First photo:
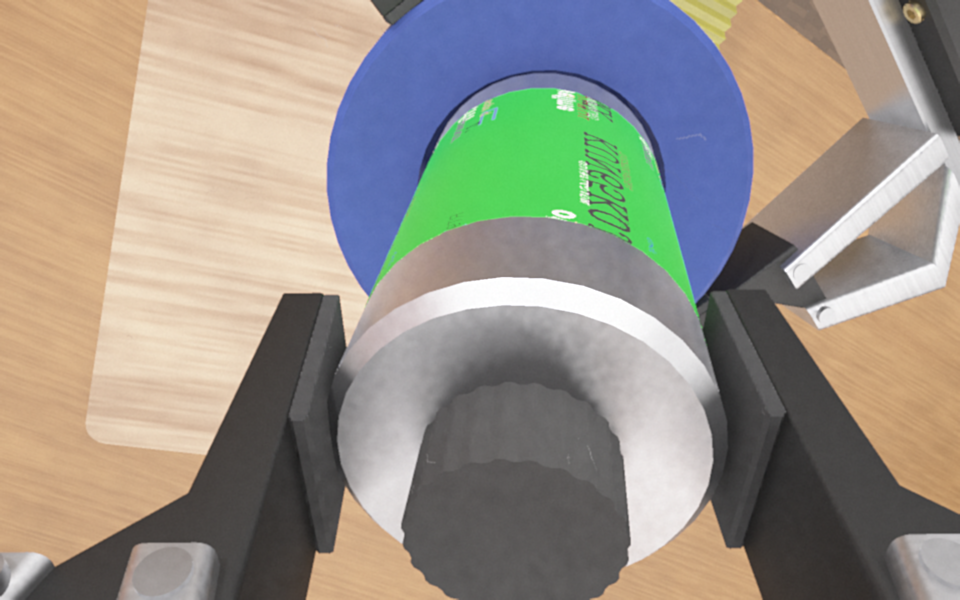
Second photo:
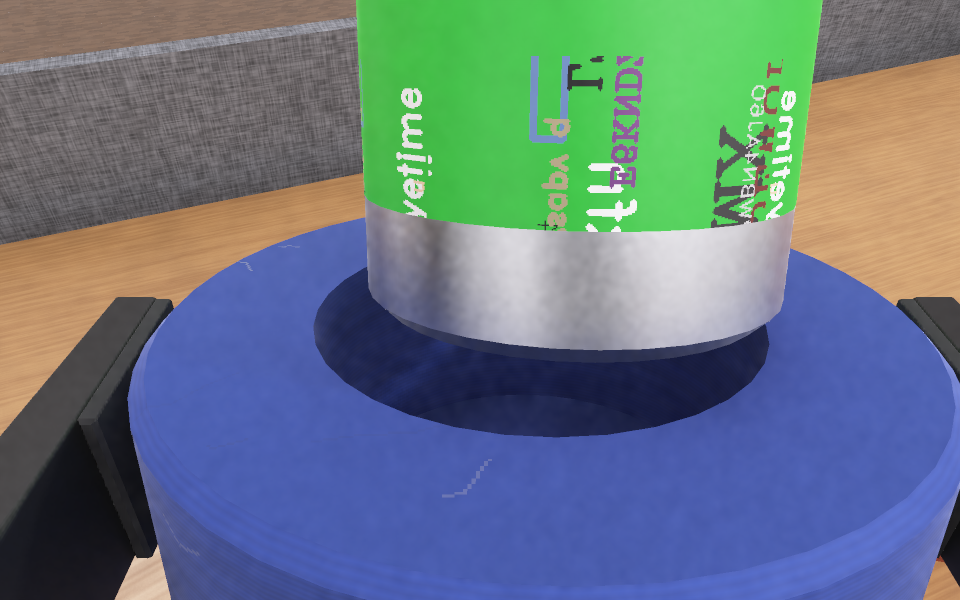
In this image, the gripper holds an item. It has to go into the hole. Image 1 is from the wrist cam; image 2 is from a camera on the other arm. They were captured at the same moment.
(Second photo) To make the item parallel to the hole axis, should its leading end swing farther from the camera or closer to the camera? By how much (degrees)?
8 degrees farther

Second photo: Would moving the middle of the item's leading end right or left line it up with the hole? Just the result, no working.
left

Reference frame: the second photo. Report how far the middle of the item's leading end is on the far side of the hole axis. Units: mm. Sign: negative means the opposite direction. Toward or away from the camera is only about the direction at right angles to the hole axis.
-2.1

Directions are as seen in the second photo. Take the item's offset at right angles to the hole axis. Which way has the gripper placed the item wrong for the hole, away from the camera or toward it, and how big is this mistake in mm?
Toward the camera, 2.1 mm.

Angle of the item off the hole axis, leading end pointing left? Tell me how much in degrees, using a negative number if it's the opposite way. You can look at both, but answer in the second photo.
0
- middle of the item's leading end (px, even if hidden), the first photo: (542, 183)
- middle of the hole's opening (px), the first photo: (541, 197)
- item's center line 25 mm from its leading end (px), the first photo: (538, 235)
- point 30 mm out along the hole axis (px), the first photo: (554, 252)
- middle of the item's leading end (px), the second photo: (569, 295)
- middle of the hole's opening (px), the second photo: (537, 309)
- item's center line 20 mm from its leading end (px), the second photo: (576, 126)
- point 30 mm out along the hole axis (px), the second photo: (545, 61)
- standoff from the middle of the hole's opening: 3.1 mm
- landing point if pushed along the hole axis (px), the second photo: (568, 317)
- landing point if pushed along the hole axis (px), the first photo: (541, 178)

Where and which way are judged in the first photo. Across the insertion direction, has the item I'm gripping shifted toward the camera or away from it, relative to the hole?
It has shifted toward the camera.

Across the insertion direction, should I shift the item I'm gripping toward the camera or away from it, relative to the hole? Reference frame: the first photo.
I should shift it away from the camera.

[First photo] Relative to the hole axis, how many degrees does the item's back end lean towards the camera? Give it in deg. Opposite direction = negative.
-2
